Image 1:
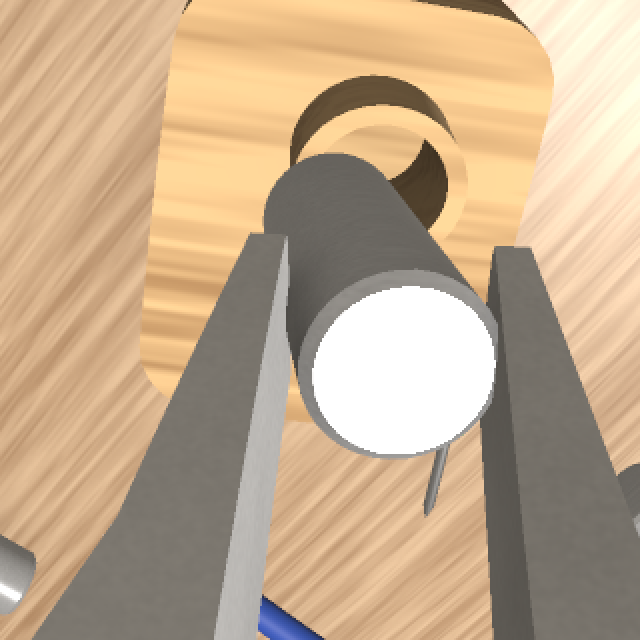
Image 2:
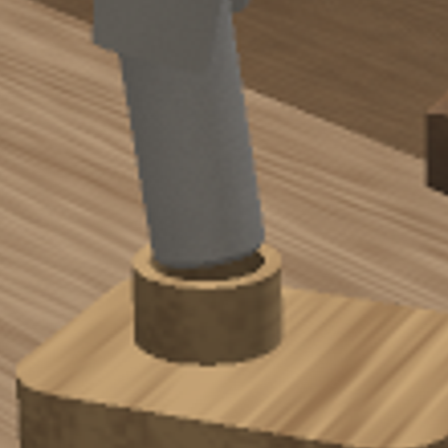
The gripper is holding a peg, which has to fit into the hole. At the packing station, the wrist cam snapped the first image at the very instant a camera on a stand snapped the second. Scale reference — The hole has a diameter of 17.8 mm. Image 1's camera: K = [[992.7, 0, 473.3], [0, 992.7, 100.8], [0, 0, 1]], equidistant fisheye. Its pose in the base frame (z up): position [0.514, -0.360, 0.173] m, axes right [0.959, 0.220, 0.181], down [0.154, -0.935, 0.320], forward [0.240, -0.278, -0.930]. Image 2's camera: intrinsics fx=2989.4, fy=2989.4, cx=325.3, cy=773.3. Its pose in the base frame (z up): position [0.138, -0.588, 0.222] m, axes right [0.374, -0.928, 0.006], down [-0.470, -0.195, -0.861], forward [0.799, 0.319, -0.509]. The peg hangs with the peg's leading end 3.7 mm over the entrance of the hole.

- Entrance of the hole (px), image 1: (380, 189)
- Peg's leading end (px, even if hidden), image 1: (331, 217)
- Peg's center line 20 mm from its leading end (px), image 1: (354, 267)
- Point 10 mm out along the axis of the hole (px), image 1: (388, 222)
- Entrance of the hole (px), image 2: (207, 260)
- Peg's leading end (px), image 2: (210, 253)
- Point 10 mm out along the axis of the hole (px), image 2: (206, 198)
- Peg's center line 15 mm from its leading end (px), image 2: (194, 155)
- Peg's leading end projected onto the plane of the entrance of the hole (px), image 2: (210, 277)
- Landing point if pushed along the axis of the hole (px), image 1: (329, 205)
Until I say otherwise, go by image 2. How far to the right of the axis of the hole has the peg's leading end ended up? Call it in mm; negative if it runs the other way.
0.5
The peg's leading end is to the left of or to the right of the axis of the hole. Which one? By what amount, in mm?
Right, 0.5 mm
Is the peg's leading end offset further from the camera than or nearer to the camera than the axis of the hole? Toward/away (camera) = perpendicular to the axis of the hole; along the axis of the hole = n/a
Nearer
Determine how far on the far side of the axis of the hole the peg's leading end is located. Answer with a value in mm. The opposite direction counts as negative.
-6.9
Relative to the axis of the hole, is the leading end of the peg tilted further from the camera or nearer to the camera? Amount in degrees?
Nearer, 7°
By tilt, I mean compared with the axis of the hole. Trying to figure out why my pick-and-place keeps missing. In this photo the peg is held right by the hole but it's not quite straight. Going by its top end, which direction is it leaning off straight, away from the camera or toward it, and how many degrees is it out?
Away from the camera, 7°
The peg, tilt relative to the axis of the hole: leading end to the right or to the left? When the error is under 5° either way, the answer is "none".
Right
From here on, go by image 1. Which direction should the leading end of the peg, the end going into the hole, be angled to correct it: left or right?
right
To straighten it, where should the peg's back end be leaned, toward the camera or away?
It should be leaned away from the camera.
